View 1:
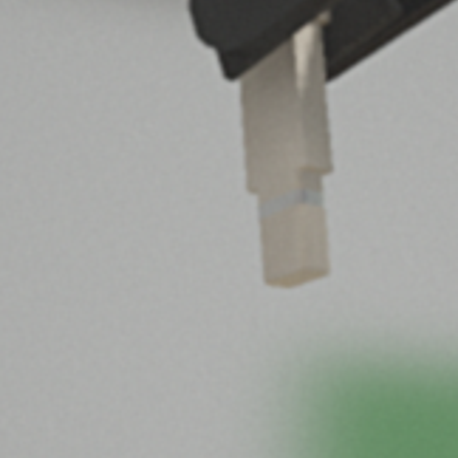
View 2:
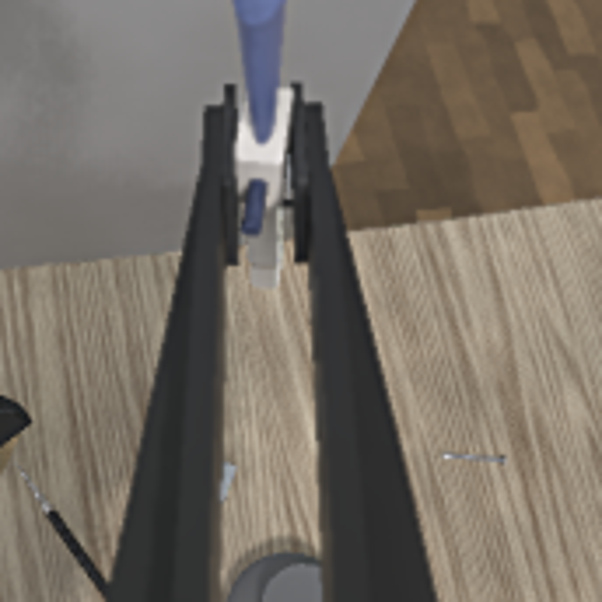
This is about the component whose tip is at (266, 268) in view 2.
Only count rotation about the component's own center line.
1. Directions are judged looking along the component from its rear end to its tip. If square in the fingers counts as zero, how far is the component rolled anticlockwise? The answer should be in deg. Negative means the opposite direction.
-9
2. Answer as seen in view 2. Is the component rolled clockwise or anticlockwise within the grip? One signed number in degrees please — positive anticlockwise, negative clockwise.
-9
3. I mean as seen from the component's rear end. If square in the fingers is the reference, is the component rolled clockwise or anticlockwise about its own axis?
Clockwise
